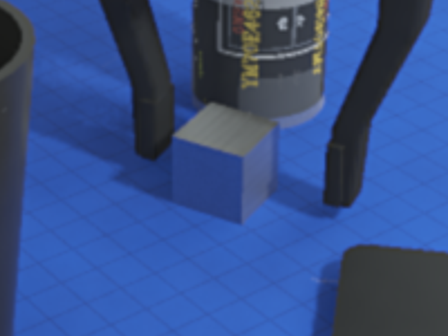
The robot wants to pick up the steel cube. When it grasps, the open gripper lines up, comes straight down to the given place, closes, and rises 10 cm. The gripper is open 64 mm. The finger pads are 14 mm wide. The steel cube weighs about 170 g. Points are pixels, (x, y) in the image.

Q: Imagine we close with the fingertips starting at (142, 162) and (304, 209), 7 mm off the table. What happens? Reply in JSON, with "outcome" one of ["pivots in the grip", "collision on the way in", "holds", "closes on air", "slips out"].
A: {"outcome": "holds"}
